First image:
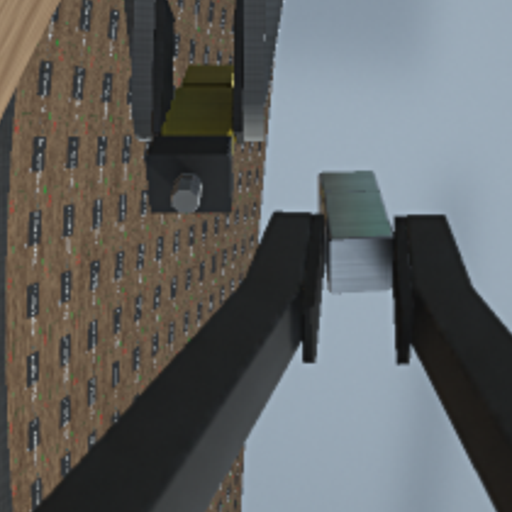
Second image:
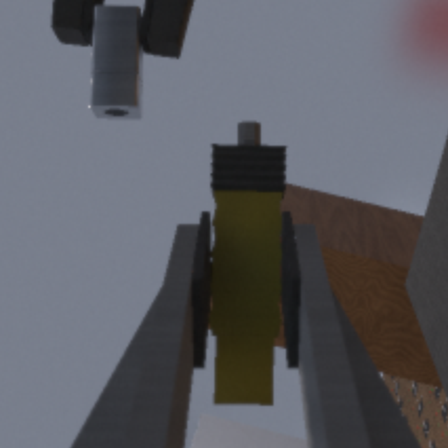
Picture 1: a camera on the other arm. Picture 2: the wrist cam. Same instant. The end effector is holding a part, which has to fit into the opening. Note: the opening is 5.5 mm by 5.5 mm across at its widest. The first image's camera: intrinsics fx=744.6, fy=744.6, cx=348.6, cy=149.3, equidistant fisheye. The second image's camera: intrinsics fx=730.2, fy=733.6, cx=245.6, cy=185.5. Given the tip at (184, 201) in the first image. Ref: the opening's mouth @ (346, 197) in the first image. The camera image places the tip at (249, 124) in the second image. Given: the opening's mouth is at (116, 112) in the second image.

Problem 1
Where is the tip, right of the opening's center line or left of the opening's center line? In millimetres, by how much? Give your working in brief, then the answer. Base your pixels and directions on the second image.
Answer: Tip at (249, 124), opening at (116, 112)
Gap along the axis ≈ 2.2 mm
Pushed straight in, it lands at (249, 115)
Its miss has a component of 133.0 px right
Scale that way ≈ 4.32 px/mm
Offset = 133.0 / 4.32 = 30.8 mm
So: Right, 30.8 mm

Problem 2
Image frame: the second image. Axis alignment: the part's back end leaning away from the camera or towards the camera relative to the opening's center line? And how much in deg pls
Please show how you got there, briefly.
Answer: If it were straight, the part would be seen about 75° from end-on
It's seen about 72° from end-on
Its back end leans 75 - 72 = 3° towards the camera, so its tip points away from the camera
So: Towards, 3°

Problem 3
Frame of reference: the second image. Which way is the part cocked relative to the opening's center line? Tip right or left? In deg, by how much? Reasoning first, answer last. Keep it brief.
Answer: Tip at (249, 124)
50 mm back along its center line: (244, 344)
If it were straight, that would be at (249, 344)
The difference has a component of 5.7 px left
At about 4.54 px/mm, that's 5.7 / 4.54 = 1.3 mm
Its back end leans asin(1.3 / 50) = 1° that way, so its tip points right
So: Right, 1°
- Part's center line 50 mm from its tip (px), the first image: (208, 101)
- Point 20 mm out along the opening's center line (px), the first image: (337, 153)
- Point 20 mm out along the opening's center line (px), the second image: (113, 198)
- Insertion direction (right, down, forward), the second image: [0.00, -0.98, 0.18]
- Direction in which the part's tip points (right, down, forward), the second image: [0.02, -0.98, 0.22]
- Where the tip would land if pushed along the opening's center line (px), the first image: (183, 207)

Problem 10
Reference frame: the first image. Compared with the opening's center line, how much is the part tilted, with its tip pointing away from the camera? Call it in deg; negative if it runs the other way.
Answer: 2

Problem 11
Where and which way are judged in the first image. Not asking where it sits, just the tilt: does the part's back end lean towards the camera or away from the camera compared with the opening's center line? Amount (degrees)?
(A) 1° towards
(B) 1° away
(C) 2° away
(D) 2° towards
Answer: D
